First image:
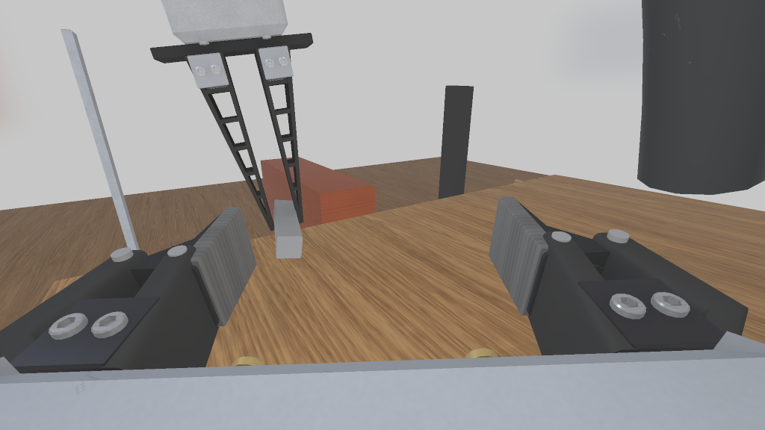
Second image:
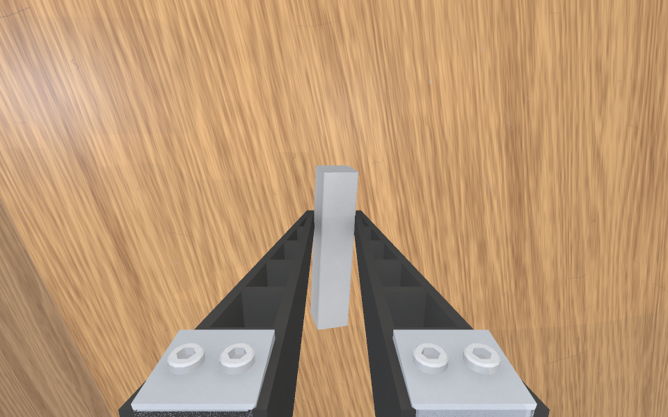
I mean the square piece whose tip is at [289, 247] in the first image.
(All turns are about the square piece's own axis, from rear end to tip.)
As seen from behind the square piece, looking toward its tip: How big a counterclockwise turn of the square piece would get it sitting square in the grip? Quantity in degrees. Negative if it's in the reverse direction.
-17
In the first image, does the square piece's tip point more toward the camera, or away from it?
toward
